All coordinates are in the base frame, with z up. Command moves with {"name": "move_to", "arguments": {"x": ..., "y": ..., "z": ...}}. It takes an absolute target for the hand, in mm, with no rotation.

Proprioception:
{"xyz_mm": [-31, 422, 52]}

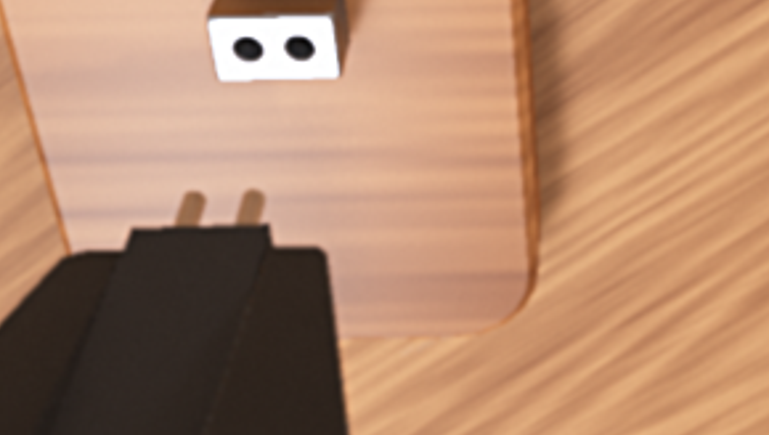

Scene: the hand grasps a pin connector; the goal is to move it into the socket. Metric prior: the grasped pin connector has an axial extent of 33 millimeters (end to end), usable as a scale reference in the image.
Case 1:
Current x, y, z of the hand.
[-31, 422, 52]
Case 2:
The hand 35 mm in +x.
{"name": "move_to", "arguments": {"x": 4, "y": 422, "z": 52}}
